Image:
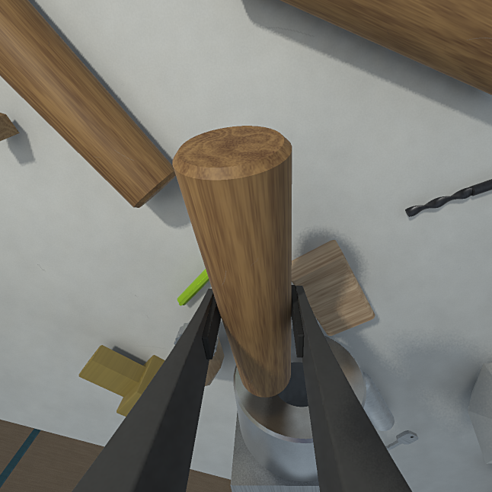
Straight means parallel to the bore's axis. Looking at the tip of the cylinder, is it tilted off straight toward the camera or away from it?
Away
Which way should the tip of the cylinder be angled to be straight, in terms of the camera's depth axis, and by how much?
Toward the camera, 15°
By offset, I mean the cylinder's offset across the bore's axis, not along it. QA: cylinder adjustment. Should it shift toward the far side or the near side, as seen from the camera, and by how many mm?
Far side, 3 mm
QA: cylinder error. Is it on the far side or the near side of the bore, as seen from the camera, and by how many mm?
Near side, 3 mm
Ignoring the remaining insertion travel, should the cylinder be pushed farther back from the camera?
Yes.
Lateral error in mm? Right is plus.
-21 mm
